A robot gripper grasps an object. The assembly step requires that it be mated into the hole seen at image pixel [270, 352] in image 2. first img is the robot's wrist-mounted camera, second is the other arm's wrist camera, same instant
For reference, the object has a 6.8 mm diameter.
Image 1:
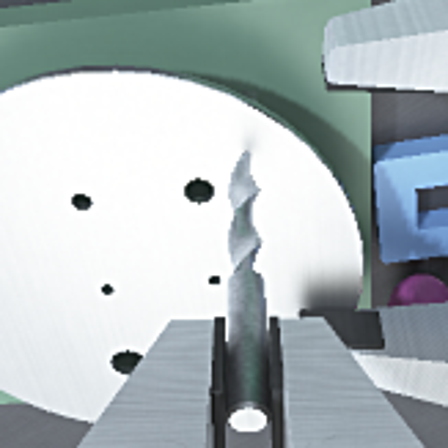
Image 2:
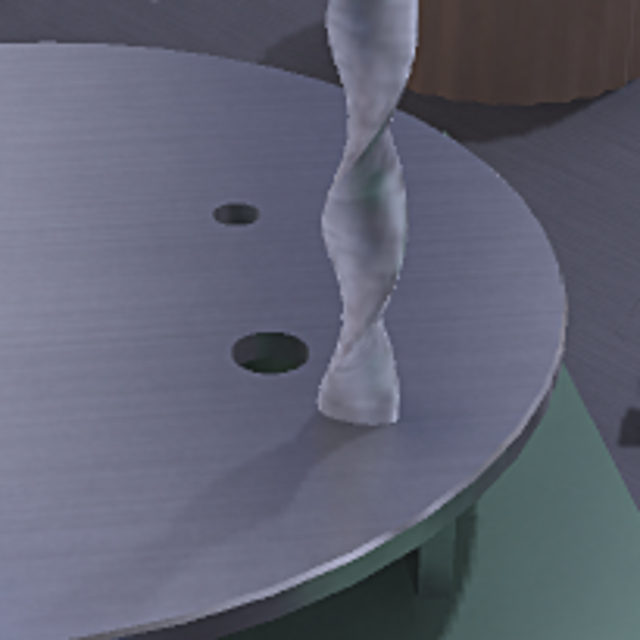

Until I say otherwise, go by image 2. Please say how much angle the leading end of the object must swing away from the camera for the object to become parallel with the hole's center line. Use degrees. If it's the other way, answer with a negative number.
0

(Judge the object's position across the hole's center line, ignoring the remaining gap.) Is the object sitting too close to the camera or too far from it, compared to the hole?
Too close

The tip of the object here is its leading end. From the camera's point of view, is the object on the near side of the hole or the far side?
The near side.

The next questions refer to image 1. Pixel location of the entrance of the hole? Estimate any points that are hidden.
(199, 191)

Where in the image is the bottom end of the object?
(244, 164)

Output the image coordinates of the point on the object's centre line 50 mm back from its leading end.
(246, 324)

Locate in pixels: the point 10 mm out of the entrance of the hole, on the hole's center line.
(197, 217)

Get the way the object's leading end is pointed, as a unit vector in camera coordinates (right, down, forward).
[-0.01, -0.66, 0.75]

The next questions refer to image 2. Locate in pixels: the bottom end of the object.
(357, 413)

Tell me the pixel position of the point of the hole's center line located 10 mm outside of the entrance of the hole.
(270, 255)

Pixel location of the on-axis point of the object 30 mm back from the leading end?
(370, 86)

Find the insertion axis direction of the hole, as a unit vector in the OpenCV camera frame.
[0.00, 0.86, 0.51]

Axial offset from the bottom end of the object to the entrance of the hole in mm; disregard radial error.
0.1 mm

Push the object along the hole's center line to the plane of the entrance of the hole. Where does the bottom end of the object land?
(357, 414)

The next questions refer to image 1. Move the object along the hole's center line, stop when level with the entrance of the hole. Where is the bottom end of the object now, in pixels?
(244, 163)
